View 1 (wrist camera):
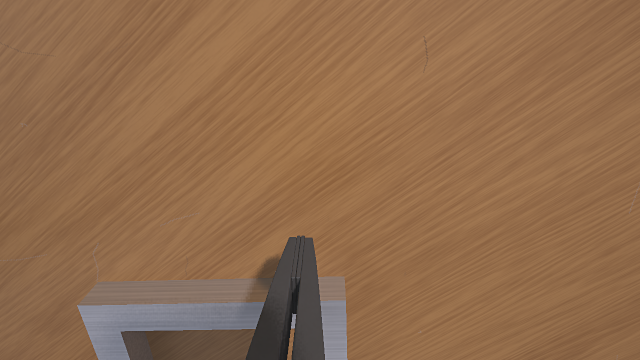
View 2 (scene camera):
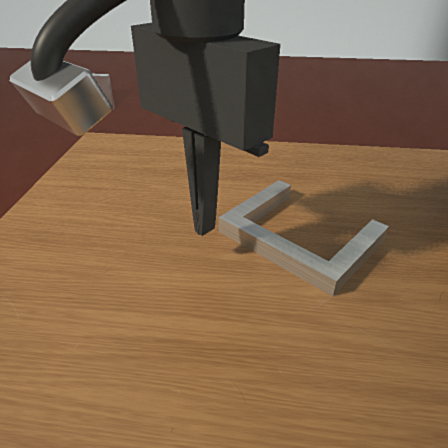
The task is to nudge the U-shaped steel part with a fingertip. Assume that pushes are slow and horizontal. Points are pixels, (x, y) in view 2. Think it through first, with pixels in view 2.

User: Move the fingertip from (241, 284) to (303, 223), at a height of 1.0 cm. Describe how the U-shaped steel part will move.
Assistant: Center of mass: (293, 235)
Looking along the push, its line passes 0.1 cm left of the center of mass.
That leaves almost no lever to turn it.
Answer: It slides along with almost no turn.
